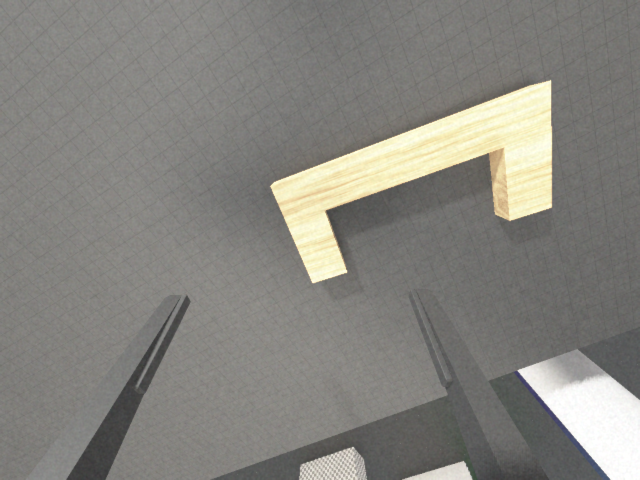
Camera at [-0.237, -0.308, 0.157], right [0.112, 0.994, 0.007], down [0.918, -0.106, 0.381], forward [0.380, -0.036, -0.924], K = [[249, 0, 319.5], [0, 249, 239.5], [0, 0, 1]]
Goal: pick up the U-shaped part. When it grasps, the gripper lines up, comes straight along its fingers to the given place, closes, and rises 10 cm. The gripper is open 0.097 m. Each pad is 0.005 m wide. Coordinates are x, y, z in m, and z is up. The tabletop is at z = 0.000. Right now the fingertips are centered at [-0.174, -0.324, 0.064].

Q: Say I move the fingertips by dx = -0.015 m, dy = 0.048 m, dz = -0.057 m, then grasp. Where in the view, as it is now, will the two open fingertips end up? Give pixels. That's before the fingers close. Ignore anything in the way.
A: [300, 215] and [455, 211]

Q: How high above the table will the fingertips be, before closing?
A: 0.007 m

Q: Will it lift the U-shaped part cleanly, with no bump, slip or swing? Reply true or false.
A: false

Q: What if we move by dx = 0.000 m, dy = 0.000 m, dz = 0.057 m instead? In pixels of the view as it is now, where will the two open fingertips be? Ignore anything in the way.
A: [69, 446] and [494, 437]

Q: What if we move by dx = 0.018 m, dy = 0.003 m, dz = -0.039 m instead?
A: [234, 284] and [392, 280]

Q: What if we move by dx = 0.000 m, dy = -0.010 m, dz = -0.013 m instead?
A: [182, 283] and [379, 278]
